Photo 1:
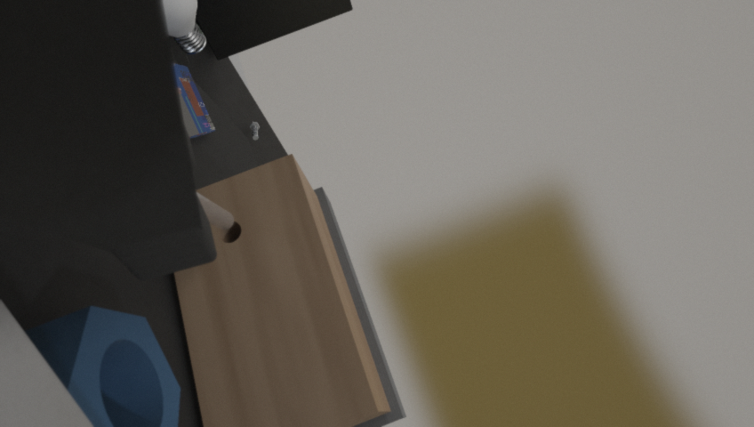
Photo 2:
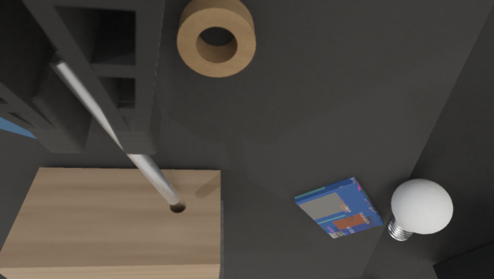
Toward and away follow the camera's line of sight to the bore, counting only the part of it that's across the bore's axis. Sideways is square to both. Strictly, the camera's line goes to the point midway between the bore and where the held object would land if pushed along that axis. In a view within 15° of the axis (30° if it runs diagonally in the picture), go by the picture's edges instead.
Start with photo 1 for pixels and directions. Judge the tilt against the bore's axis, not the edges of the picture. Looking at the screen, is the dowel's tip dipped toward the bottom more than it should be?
No
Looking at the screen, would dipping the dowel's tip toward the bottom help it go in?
Yes
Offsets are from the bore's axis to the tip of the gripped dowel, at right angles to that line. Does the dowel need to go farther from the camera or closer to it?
Farther from the camera, by 1.5 mm.
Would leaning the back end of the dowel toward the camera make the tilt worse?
Yes
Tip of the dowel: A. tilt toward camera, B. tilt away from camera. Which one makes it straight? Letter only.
A
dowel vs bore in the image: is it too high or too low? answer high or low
high
